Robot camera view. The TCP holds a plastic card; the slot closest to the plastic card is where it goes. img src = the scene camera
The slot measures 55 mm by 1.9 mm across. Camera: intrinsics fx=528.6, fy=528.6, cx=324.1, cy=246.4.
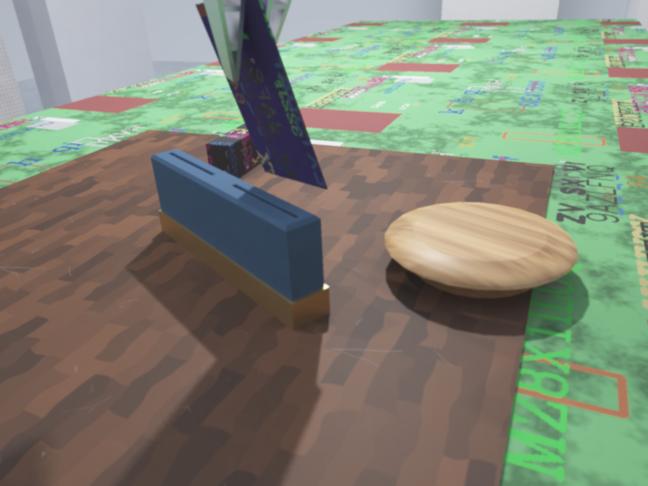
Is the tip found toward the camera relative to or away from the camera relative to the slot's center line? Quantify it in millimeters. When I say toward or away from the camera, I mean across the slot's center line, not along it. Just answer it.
away, 9.6 mm
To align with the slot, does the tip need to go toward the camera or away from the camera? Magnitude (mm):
toward, 9.6 mm
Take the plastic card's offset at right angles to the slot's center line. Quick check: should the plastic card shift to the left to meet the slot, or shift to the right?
It should shift to the left.
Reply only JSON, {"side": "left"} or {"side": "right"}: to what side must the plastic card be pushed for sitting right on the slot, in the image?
{"side": "left"}
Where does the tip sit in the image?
(294, 180)
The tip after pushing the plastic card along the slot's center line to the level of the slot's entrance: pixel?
(294, 189)
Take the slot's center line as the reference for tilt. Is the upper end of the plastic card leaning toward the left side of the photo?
Yes
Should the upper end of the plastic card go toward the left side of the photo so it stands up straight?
No
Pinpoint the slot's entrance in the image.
(263, 199)
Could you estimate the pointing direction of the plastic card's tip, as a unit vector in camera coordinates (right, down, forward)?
[0.31, 0.80, 0.51]
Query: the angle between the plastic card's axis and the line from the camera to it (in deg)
67°
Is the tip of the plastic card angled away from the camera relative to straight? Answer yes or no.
yes
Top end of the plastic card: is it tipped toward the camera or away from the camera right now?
toward
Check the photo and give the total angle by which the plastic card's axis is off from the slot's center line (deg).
16°
